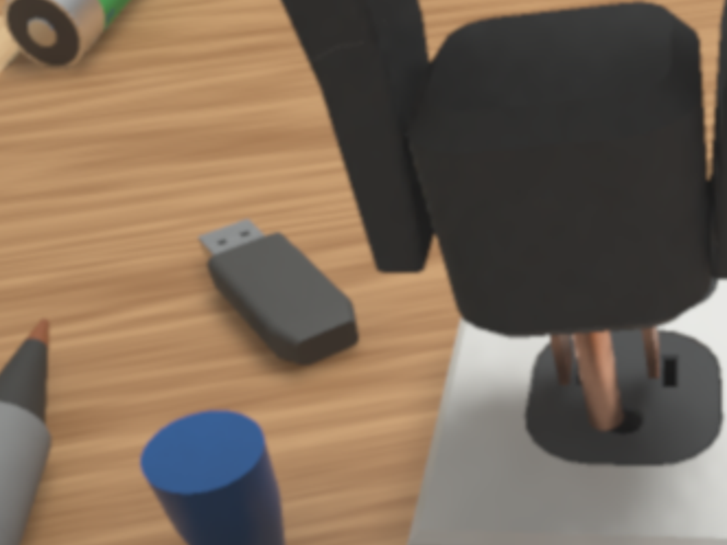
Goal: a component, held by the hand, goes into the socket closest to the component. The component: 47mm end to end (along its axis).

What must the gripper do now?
Tilt the component's tail end 7° to the right, pivoting on its lower end. Shift the component 2.4 mm to the right and 3.0 mm away from the viewer. Then push it straight in.
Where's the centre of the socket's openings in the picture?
(625, 392)
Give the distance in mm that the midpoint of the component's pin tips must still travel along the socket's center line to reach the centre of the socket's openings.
2.5 mm
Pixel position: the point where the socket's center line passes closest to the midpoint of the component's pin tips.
(625, 379)
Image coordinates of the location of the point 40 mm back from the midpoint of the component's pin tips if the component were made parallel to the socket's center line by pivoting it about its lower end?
(603, 114)
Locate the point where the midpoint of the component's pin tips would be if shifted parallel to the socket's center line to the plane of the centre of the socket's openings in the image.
(608, 406)
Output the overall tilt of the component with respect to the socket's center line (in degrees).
7°
